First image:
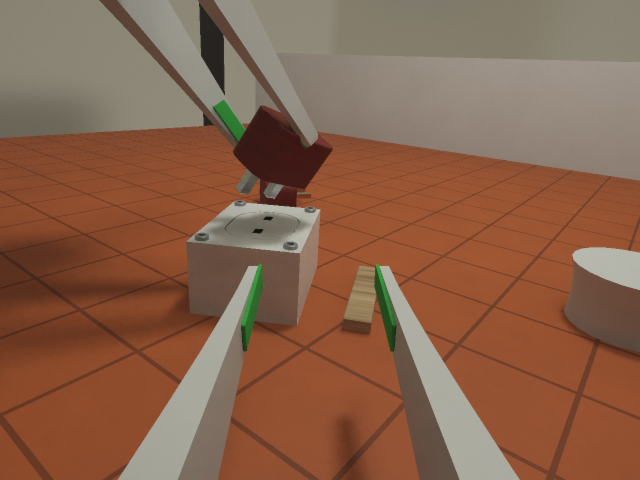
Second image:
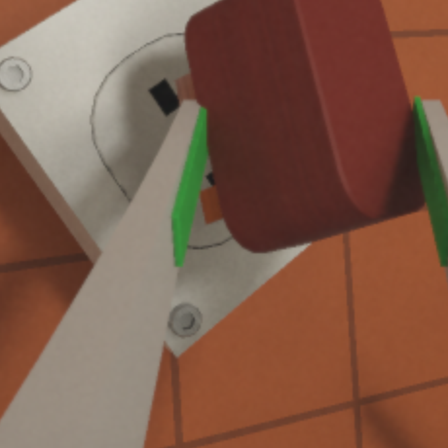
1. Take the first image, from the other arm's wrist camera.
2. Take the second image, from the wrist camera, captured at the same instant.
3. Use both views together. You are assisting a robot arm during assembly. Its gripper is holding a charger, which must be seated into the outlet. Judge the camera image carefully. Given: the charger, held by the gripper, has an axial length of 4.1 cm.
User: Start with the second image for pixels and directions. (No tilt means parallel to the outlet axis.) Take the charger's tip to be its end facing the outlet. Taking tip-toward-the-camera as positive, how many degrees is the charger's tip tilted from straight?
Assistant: 24 degrees
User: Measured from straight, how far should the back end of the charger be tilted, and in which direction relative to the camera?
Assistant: 24°, toward the camera
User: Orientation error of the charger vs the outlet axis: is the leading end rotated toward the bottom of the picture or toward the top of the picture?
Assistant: down
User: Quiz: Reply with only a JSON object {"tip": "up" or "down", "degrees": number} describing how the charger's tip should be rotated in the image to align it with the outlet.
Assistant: {"tip": "up", "degrees": 22}
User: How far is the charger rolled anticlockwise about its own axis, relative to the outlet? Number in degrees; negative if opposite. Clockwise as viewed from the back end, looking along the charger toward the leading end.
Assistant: -30
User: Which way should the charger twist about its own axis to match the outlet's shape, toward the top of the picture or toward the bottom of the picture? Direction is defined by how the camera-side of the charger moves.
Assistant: down
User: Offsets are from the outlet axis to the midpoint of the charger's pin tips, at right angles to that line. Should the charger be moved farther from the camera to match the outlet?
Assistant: Yes
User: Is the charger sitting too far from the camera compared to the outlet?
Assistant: No
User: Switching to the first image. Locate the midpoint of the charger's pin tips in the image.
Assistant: (255, 194)
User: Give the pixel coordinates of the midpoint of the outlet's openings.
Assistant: (263, 224)
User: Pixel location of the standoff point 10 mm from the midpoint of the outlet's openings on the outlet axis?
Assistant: (263, 206)
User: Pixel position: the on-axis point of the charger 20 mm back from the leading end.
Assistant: (276, 163)
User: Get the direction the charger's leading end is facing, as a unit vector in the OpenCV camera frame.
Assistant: [-0.57, 0.75, 0.34]
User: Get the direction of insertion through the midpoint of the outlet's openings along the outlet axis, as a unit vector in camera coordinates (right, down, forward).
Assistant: [-0.06, 0.93, 0.36]
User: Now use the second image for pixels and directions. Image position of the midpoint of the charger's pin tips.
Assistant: (195, 151)
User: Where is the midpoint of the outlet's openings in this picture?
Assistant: (194, 140)
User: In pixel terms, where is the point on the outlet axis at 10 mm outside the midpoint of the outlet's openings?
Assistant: (209, 142)
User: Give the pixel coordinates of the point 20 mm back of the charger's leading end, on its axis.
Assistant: (271, 119)
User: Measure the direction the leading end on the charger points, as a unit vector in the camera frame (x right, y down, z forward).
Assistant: [-0.75, 0.34, 0.57]
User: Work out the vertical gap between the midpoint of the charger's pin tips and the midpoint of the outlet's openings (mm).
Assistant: 16
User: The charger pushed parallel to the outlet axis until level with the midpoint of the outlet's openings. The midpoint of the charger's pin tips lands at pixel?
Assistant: (171, 147)
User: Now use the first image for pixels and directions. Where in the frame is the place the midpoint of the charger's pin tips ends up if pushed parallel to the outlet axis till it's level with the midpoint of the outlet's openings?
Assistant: (255, 222)
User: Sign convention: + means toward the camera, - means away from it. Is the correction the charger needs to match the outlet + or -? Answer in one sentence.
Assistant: The correction is +.
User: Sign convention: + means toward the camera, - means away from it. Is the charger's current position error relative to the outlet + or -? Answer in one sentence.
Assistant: The error is -.
